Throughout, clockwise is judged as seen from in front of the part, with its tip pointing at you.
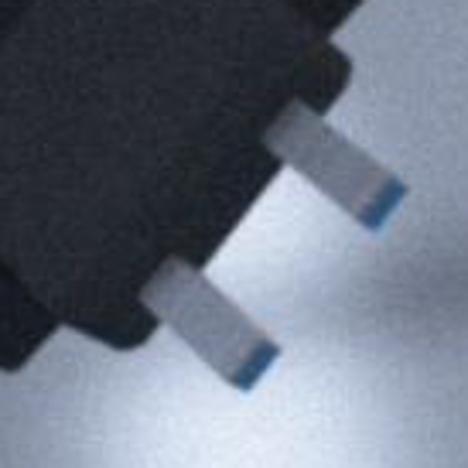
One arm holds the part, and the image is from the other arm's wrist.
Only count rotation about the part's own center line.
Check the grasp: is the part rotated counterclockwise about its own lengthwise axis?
Yes
